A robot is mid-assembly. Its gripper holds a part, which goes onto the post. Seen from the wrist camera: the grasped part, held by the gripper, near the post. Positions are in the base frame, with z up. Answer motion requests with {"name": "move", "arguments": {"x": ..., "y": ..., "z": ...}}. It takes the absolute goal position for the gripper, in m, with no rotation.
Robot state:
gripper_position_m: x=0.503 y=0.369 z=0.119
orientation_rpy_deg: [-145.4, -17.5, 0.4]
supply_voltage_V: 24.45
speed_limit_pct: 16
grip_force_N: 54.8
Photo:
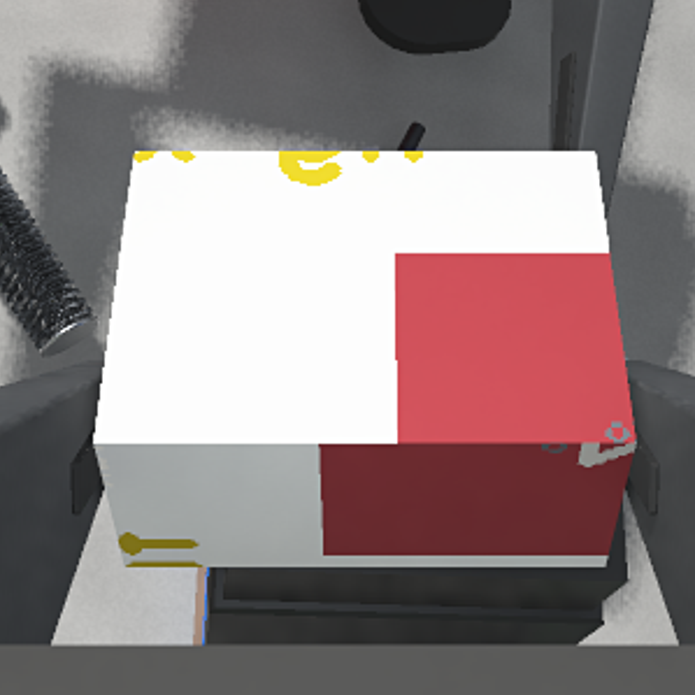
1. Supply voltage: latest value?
24.45 V
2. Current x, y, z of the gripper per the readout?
x=0.503 y=0.369 z=0.119
